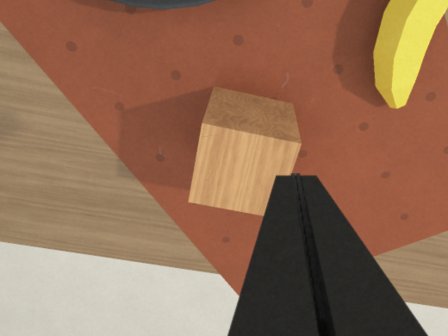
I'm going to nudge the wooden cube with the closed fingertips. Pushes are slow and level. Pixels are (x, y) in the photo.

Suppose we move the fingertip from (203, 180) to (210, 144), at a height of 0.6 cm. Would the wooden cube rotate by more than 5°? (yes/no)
yes
